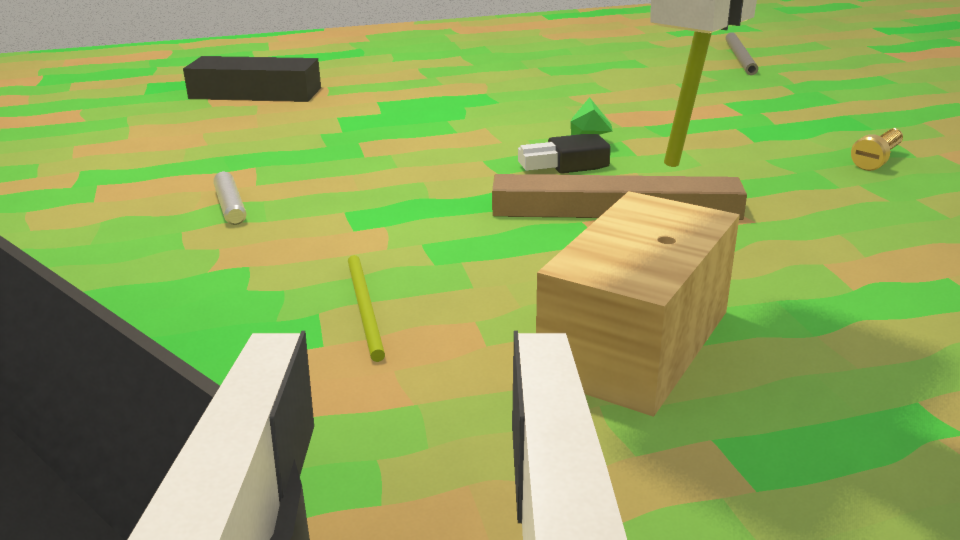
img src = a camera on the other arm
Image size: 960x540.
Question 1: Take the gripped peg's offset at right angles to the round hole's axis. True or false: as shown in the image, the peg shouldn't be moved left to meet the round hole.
True
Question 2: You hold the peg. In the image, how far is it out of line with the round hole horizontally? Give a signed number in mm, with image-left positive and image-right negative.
+0.7 mm
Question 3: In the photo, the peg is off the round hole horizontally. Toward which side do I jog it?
The right side
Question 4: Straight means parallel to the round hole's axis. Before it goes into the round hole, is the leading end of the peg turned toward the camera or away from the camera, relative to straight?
away
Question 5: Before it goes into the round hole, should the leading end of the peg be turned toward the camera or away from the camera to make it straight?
toward
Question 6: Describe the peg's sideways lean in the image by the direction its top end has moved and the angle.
Right, 7°
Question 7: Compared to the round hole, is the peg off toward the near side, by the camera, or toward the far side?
Toward the far side, 4.3 mm.
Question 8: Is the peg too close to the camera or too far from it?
Too far
